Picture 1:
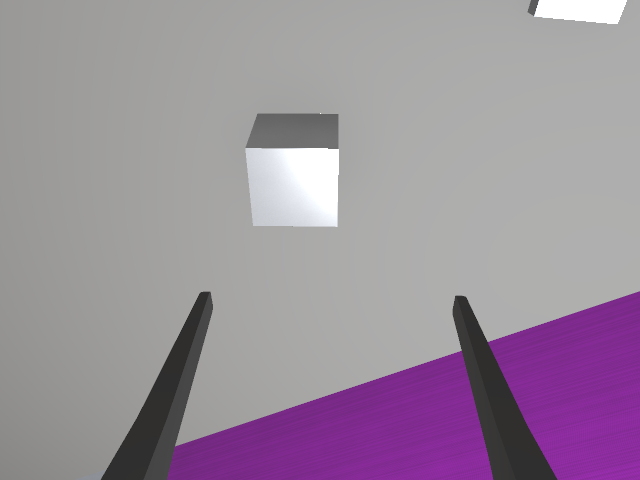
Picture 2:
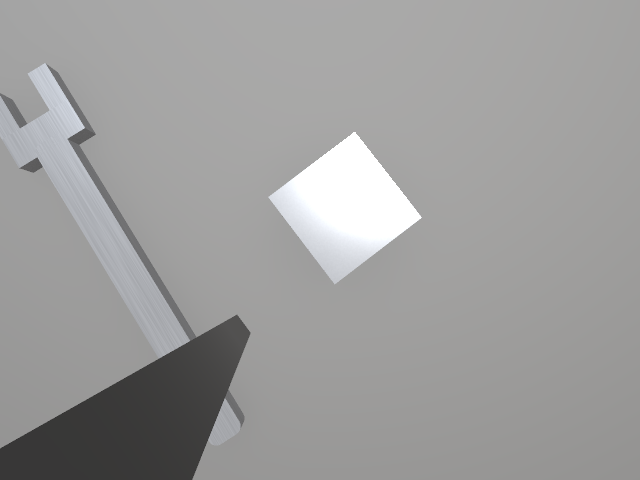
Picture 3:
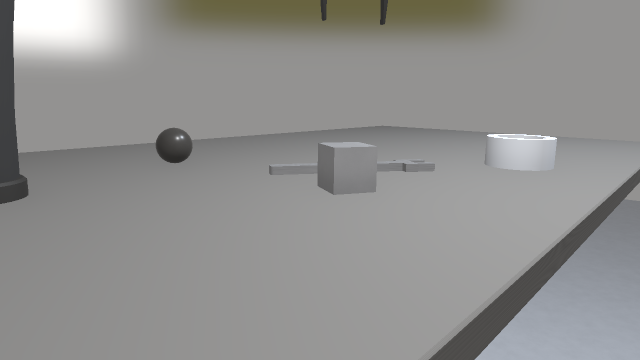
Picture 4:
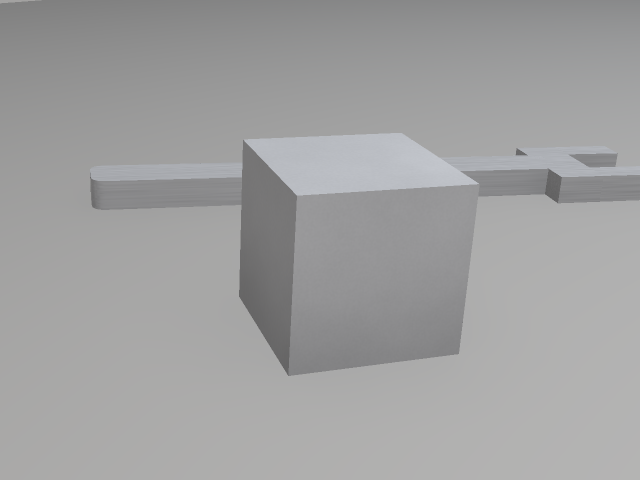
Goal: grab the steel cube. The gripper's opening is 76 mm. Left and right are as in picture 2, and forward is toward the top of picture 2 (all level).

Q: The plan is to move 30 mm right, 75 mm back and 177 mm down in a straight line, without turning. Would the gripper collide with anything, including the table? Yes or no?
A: No
